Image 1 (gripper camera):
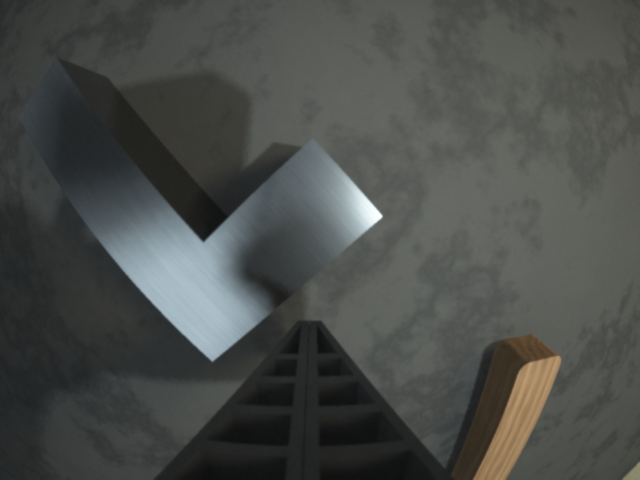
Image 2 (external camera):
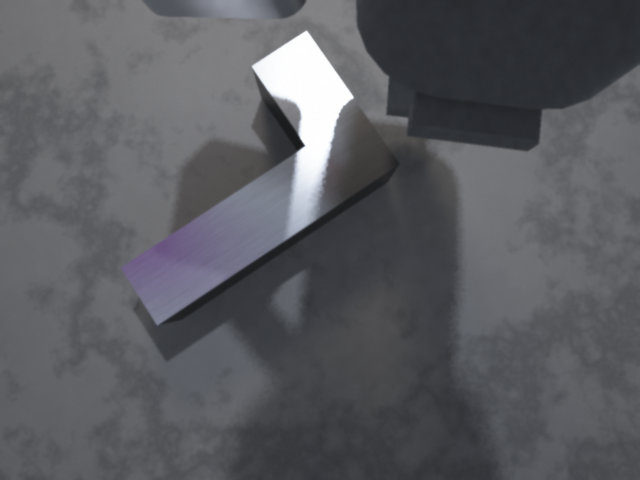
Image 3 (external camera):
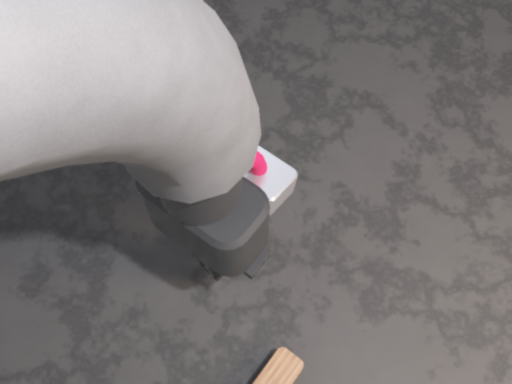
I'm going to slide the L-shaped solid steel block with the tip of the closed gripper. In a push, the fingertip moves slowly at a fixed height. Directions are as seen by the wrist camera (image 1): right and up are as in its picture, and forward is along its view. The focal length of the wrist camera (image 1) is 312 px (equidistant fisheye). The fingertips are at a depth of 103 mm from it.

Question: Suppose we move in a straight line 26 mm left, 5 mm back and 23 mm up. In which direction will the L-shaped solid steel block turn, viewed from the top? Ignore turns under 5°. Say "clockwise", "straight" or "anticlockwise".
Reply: straight
